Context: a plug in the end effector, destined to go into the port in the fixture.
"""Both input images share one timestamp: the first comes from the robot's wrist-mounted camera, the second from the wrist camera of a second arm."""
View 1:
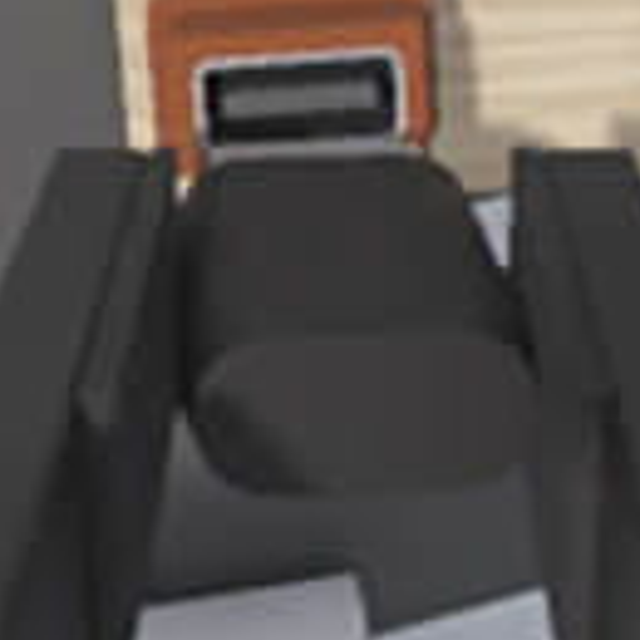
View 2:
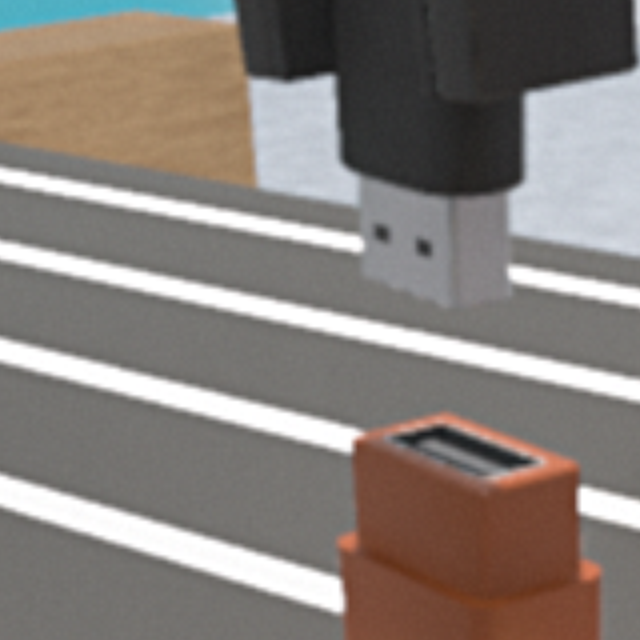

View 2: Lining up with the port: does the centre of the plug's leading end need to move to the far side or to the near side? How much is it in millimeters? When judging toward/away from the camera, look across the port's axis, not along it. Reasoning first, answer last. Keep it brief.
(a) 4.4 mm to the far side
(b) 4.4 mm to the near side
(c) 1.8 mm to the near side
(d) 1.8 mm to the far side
View 2: tip at (435, 287), port at (463, 450)
View 1: tip at (316, 184), port at (300, 101)
Let g be the gap along the axis, d the offset away from view 2's camera, and s the offset to the right in view 2
s ≈ -2.0 mm
In view 2 it looks 14.7 mm out along the axis: 0.95 g + 0.31 d = 14.7
In view 1 it looks 6.6 mm out along the axis: 0.25 g - 0.68 d - 0.68 s = 6.6
Solving: g = 16.1 mm, d = -1.8 mm
Final answer: d

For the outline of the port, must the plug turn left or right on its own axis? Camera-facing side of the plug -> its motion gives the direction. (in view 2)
right

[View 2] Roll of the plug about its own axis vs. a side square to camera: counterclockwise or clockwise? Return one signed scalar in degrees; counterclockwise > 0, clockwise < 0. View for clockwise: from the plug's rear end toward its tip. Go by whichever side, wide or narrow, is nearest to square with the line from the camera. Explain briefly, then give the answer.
Across its tip, its midline runs from (405, 293) to (465, 281)
Square to the camera, that would run from (399, 288) to (472, 286)
So it's rolled about 33° counterclockwise
Final answer: 33

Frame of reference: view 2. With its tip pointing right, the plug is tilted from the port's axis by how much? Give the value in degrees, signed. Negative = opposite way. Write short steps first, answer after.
Tip at (435, 287)
10 mm back along its center line: (431, 174)
If it were straight, that would be at (431, 174)
The difference has a component of 0.0 px left
At about 11.01 px/mm, that's 0.0 / 11.01 = 0.0 mm
Its rear end leans asin(0.0 / 10) = 0° that way
Final answer: 0
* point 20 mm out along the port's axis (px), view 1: (315, 166)
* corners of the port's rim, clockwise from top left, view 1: (199, 67), (396, 52), (400, 134), (205, 149)
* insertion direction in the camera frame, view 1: [-0.08, -0.27, 0.96]
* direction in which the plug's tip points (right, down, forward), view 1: [-0.08, -0.27, 0.96]
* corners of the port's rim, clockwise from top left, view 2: (383, 437), (441, 422), (545, 463), (486, 479)
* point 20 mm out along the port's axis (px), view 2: (456, 238)
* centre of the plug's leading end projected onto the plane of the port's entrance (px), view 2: (442, 455)
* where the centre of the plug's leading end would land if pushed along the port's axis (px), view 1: (304, 131)
